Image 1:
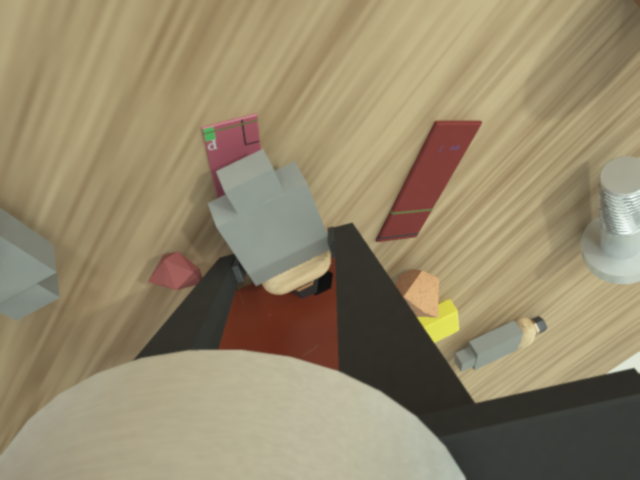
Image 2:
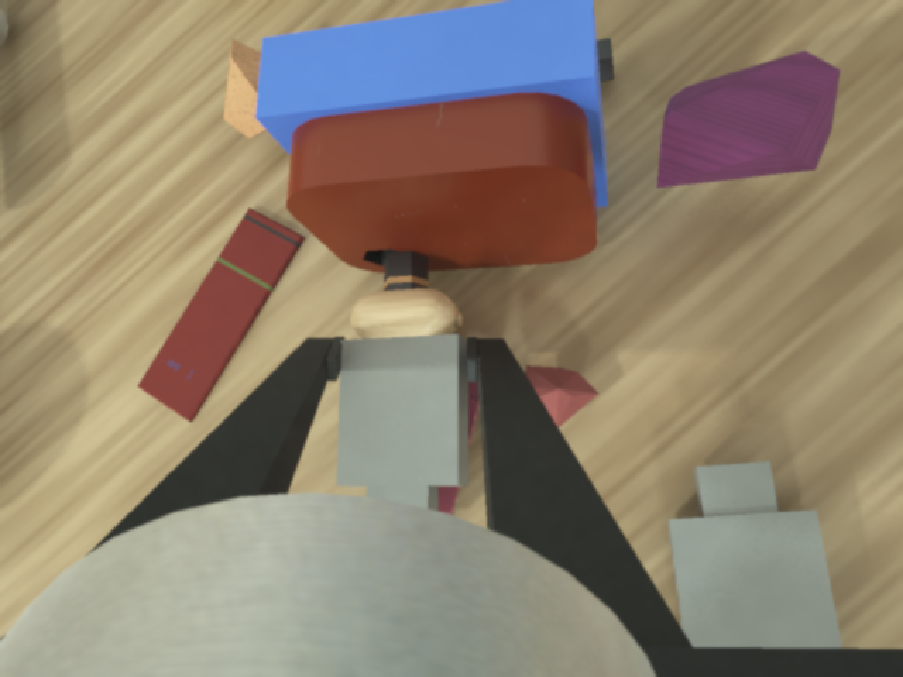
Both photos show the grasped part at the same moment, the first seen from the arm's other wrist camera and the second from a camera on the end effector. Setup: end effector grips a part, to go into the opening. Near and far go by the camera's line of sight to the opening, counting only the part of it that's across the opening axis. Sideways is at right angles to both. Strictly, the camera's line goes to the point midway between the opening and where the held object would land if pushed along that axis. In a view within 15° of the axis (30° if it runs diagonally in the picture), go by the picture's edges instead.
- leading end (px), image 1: [305, 286]
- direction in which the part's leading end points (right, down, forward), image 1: [0.24, 0.55, 0.80]
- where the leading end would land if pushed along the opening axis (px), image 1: [305, 286]
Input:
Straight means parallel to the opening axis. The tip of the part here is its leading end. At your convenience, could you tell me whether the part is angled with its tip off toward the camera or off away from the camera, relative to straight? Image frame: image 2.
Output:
Toward
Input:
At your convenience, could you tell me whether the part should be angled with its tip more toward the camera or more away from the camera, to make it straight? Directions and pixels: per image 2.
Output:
Away
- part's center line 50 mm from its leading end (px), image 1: [262, 205]
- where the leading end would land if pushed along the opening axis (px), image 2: [406, 256]
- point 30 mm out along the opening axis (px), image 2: [381, 375]
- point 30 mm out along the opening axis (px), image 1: [298, 238]
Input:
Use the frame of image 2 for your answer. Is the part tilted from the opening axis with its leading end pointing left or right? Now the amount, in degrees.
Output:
left, 1°
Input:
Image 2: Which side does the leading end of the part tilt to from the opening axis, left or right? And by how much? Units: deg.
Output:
left, 1°
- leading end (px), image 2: [406, 257]
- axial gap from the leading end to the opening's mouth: 0.3 mm
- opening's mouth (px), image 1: [318, 280]
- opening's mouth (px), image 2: [386, 257]
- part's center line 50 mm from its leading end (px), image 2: [403, 460]
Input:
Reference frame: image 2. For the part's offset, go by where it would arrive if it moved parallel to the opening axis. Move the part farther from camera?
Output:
Yes
